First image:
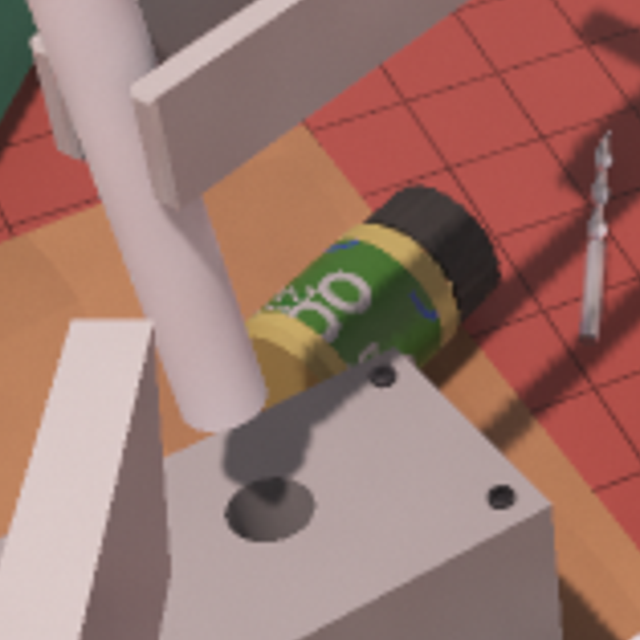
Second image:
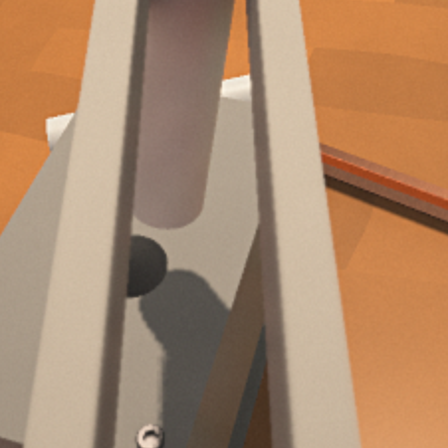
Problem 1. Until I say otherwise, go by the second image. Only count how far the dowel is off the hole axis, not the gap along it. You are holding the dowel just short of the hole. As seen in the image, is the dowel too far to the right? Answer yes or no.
Yes

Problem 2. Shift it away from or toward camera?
Away

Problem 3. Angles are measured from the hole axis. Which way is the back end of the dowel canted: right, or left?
It's canted right.

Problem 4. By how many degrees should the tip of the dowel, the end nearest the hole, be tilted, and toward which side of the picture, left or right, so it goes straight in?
5.9° to the right

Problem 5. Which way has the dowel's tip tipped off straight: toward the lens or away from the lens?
Toward the lens, by 2.4°.

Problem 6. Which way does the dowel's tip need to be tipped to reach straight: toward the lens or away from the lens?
Away from the lens, by 2.4°.

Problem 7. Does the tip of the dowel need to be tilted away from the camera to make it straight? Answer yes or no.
yes
